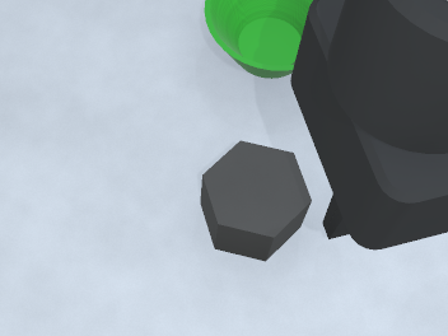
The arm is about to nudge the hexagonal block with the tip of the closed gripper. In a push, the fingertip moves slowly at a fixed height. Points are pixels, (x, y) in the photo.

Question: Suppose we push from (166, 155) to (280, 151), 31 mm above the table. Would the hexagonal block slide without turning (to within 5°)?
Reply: No.
